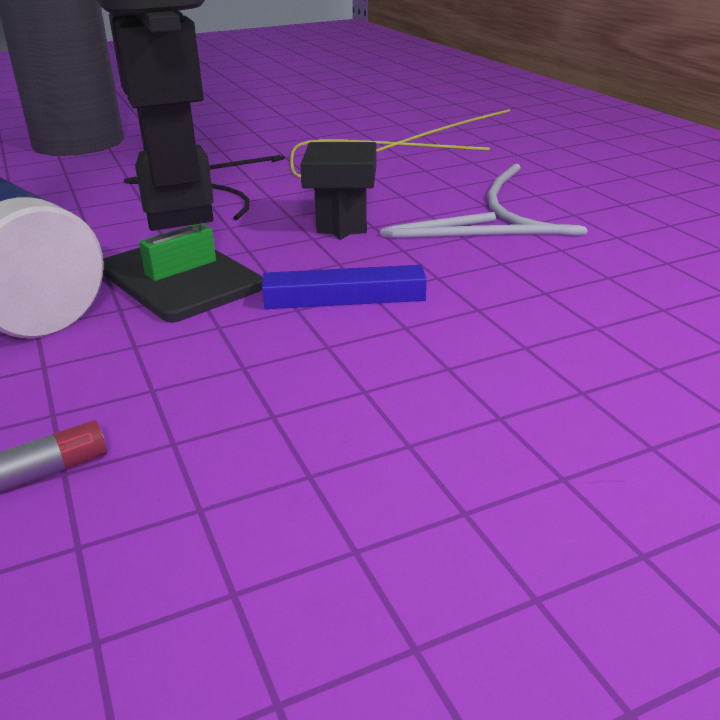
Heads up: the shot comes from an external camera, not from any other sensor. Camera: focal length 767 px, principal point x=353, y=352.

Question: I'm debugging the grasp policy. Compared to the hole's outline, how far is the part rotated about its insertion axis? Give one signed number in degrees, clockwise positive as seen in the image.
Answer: 19°
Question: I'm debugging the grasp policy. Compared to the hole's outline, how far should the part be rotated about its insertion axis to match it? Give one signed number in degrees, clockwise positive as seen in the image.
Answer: -19°
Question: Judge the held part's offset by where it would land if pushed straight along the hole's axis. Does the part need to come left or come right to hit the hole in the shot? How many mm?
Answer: Left, 4 mm
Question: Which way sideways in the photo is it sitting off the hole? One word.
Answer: right
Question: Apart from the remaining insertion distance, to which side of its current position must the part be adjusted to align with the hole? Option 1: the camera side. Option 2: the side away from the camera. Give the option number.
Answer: 2
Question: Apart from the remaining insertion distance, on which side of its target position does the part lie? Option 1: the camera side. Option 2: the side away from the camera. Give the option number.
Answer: 1
